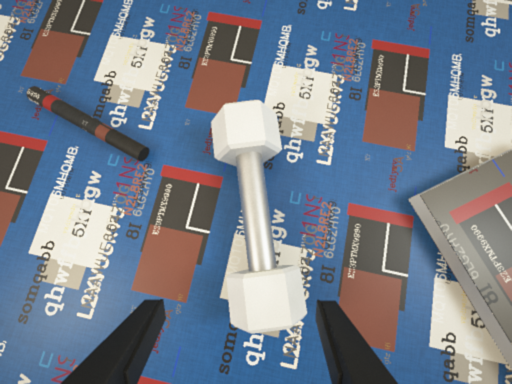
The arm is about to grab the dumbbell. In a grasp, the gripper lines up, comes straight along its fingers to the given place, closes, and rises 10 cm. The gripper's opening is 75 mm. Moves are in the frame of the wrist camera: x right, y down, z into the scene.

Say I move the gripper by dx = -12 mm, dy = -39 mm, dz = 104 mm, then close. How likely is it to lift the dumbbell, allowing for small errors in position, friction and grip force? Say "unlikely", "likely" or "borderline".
likely

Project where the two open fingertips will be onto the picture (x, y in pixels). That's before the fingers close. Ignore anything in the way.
(190, 213) and (275, 213)

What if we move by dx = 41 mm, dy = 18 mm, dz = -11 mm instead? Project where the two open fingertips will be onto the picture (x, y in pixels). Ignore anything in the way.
(245, 358) and (410, 360)
